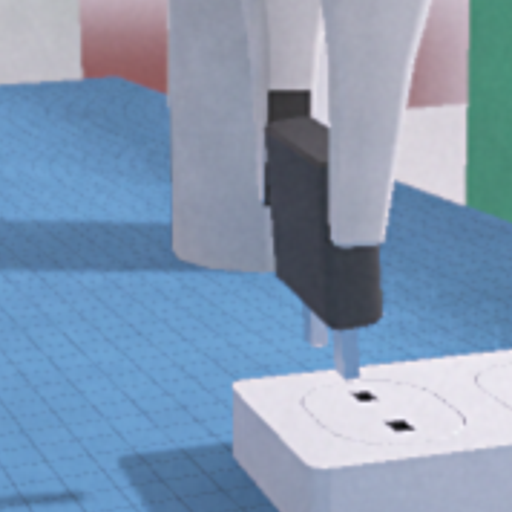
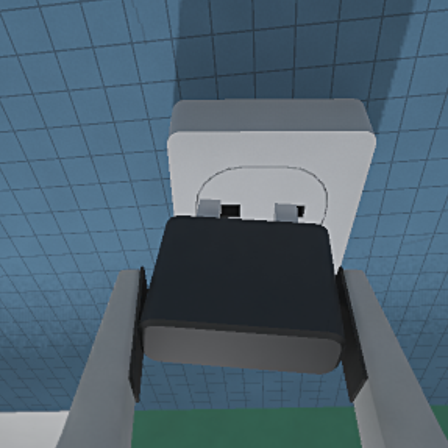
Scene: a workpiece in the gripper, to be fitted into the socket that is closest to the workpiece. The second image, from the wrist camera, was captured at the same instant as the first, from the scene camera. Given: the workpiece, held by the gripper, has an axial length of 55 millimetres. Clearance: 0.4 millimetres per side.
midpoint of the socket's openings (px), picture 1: [381, 410]
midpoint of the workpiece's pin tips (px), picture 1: [331, 358]
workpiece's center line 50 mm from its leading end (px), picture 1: [317, 158]
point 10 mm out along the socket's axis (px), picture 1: [381, 372]
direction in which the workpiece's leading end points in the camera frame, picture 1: [0.10, 0.95, 0.30]
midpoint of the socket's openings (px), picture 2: [260, 211]
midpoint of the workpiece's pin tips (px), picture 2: [247, 206]
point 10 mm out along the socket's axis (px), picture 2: [262, 230]
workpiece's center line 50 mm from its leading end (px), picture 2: [240, 333]
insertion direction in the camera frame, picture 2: [0.03, -0.77, 0.63]
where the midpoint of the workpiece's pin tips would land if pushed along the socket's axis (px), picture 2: [246, 172]
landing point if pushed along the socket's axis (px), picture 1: [331, 425]
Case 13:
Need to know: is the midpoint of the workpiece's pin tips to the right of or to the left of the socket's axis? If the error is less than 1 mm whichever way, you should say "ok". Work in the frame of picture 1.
left
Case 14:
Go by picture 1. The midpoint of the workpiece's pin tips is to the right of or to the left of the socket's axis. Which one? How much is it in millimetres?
left, 12.2 mm
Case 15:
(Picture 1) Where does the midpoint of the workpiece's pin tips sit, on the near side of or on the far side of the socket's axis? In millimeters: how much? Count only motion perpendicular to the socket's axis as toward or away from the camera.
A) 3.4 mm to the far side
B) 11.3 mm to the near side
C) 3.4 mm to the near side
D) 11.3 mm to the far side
B
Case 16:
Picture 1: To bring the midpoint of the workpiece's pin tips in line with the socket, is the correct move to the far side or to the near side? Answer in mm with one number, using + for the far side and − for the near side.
11.3
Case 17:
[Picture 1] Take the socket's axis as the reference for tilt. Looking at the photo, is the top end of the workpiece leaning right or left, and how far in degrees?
Left, 3.9°
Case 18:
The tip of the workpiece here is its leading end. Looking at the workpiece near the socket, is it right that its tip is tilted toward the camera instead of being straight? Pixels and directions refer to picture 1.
No
